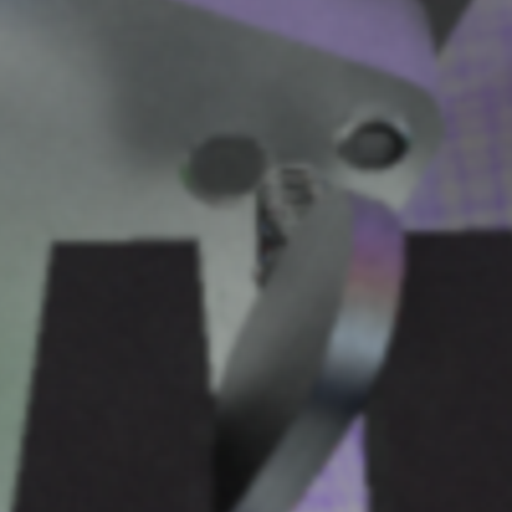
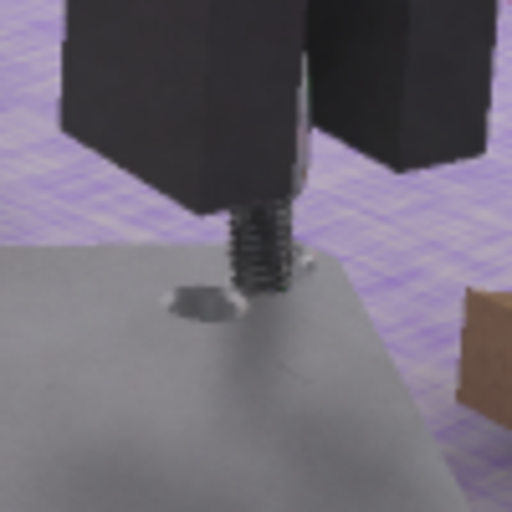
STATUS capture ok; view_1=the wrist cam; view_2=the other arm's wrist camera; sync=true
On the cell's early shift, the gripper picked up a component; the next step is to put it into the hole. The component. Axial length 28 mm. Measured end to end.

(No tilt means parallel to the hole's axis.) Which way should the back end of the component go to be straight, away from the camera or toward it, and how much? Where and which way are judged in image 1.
Away from the camera, 4 degrees.
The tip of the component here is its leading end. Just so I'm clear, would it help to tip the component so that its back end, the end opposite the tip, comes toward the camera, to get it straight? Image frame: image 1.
No
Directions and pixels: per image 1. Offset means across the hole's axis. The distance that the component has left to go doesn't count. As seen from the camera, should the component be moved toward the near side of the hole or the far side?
near
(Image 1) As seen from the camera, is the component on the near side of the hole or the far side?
far
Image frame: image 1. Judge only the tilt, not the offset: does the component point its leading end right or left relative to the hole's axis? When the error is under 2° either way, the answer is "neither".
neither
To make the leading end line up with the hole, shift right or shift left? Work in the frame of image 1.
left
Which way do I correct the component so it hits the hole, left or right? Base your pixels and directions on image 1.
left
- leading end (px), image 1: (294, 192)
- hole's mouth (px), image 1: (229, 172)
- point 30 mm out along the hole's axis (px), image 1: (225, 484)
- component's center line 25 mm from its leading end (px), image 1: (294, 430)
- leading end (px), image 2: (260, 285)
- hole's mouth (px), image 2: (205, 303)
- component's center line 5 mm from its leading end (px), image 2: (260, 232)
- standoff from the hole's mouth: 1 mm
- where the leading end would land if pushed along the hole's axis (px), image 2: (259, 298)
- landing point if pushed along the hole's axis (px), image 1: (293, 182)
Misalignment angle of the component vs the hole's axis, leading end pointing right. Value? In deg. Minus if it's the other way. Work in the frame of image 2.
3
